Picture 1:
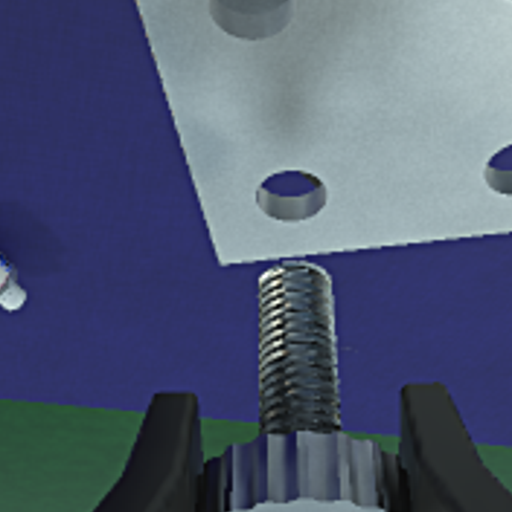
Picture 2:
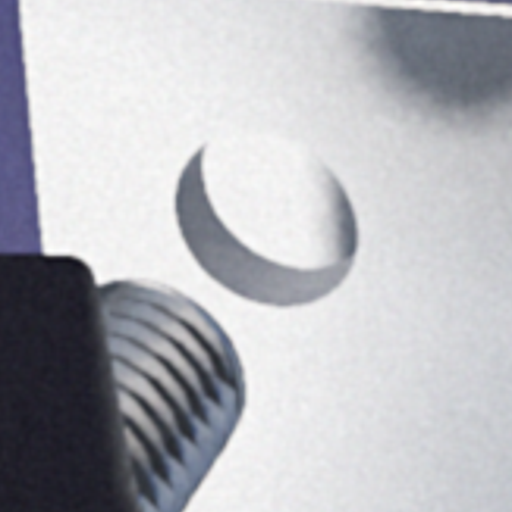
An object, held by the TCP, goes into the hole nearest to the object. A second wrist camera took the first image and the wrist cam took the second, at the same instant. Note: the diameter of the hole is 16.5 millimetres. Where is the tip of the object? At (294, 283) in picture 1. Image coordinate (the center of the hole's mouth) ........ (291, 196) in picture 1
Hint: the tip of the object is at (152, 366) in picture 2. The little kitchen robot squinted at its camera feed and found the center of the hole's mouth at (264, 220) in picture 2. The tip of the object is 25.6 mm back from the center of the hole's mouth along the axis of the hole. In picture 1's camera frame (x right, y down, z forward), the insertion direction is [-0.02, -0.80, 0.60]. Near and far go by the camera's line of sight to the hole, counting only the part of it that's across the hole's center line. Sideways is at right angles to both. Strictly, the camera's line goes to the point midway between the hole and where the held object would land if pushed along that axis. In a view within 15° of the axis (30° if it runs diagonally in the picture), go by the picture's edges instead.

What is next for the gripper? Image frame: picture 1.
It's lined up and straight, so push it straight in.

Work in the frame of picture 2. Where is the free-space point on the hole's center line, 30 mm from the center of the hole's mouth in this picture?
(132, 396)

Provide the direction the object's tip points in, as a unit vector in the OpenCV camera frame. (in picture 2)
[0.46, -0.27, 0.85]

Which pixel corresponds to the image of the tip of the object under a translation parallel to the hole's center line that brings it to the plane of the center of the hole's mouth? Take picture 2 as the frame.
(262, 220)

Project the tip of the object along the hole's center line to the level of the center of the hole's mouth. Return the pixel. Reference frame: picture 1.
(291, 197)
